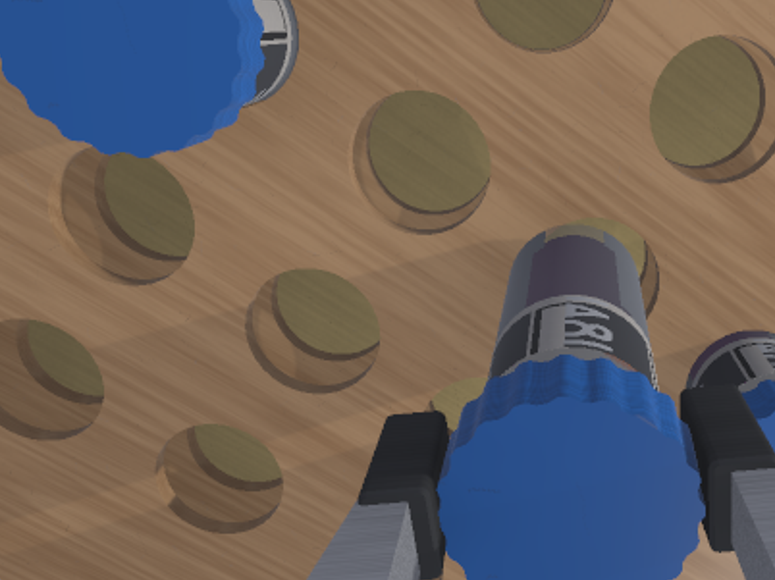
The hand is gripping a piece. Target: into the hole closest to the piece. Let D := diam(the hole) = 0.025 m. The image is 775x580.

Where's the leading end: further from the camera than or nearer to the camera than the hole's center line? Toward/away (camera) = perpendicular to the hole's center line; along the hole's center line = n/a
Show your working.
Leading end at (574, 285), hole at (593, 283)
Gap along the axis ≈ 1.2 mm
Pushed straight in, it lands at (573, 284)
Its miss has a component of 4.0 px nearer to the camera
Scale that way ≈ 5.15 px/mm
Offset = 4.0 / 5.15 = 0.8 mm
Answer: nearer
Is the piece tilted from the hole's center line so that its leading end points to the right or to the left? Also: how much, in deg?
right, 4°
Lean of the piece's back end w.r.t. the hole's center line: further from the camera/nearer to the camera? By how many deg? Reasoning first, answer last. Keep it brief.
Leading end at (574, 285)
50 mm back along its center line: (571, 415)
If it were straight, that would be at (591, 387)
The difference has a component of 23.5 px further from the camera
At about 6.78 px/mm, that's 23.5 / 6.78 = 3.5 mm
Its back end leans asin(3.5 / 50) = 4° that way, so its leading end points nearer to the camera
Answer: further, 4°
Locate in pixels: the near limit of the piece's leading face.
(561, 230)
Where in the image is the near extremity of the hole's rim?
(580, 219)
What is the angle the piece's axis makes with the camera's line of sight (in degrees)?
20°
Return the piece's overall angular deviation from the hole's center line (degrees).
6°
